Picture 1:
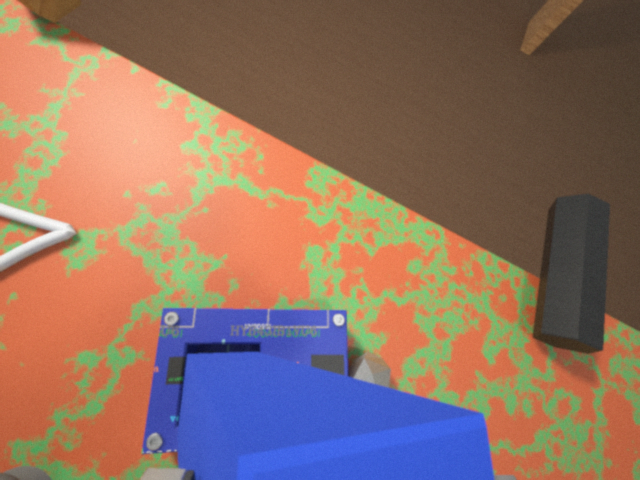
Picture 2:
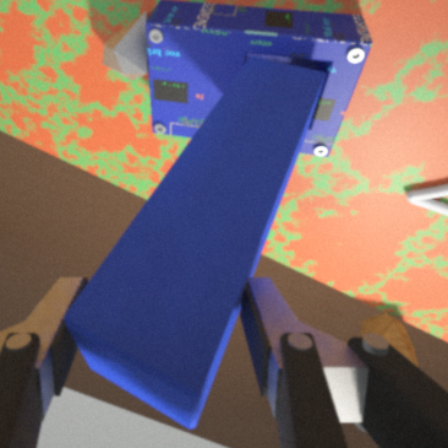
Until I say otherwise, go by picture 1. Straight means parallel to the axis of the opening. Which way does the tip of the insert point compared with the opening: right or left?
Left
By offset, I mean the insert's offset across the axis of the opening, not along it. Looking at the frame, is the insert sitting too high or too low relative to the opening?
Too low
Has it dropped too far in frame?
Yes
